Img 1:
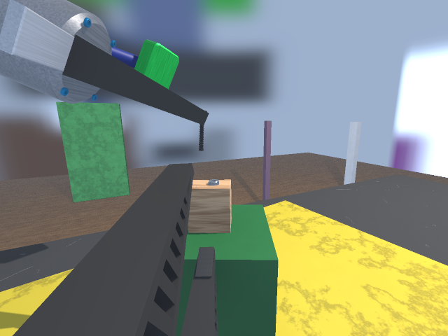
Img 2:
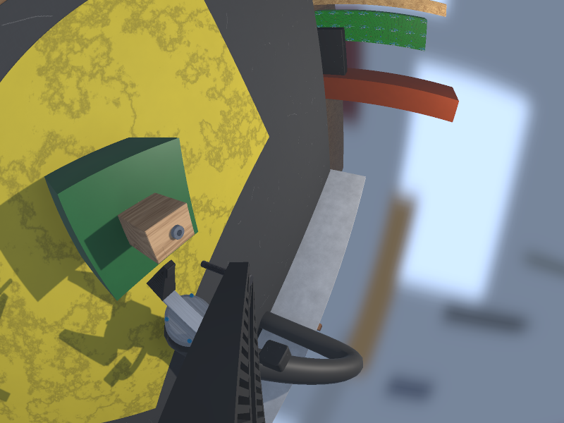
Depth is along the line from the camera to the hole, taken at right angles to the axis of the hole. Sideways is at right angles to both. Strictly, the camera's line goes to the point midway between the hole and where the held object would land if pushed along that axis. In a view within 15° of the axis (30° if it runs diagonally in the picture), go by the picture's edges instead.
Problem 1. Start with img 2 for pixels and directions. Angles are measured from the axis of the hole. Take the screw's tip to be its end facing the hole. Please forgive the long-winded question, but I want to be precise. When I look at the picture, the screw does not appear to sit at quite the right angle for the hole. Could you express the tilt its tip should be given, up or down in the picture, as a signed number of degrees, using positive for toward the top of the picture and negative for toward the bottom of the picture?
+4°
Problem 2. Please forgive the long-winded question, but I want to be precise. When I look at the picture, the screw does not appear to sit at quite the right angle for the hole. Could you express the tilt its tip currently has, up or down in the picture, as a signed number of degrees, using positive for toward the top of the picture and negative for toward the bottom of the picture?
-4°
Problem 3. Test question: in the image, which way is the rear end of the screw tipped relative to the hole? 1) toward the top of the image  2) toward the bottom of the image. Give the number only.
1
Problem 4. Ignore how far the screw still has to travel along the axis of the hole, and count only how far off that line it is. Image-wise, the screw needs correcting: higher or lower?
Higher
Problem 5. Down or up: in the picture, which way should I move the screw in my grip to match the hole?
up
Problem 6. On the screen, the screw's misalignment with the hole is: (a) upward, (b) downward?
(b) downward
